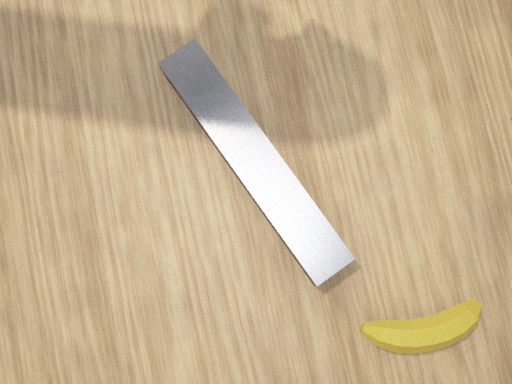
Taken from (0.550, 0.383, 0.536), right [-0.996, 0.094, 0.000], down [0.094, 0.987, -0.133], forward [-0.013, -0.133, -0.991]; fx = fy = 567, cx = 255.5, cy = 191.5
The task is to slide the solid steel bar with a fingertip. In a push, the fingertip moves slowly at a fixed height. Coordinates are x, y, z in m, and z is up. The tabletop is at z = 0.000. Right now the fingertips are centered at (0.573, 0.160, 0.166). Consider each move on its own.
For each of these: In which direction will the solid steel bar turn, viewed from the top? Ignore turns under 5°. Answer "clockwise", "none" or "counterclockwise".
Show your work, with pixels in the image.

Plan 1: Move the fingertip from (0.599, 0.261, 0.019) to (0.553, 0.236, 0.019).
Center of mass: (254, 161)
Path: (191, 141) to (237, 110)
Looking along the push, its line passes 0.049 m left of the center of mass.
Pushing on the left turns it clockwise.
Answer: clockwise

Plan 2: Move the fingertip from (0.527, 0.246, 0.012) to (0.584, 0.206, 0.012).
Center of mass: (254, 161)
Path: (266, 120) to (202, 85)
Looking along the push, its line passes 0.041 m right of the center of mass.
Pushing on the right turns it counterclockwise.
Answer: counterclockwise

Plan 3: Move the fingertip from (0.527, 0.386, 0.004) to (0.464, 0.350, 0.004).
Center of mass: (254, 161)
Path: (280, 268) to (343, 224)
Looking along the push, its line passes 0.095 m right of the center of mass.
Pushing on the right turns it counterclockwise.
Answer: counterclockwise

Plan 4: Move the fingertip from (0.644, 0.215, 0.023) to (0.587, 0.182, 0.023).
Center of mass: (254, 161)
Path: (139, 96) to (196, 58)
Looking along the push, its line passes 0.111 m left of the center of mass.
Pushing on the left turns it clockwise.
Answer: clockwise

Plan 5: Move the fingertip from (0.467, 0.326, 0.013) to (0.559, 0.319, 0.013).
Center of mass: (254, 161)
Path: (338, 198) to (239, 199)
Looking along the push, its line passes 0.035 m left of the center of mass.
Pushing on the left turns it clockwise.
Answer: clockwise
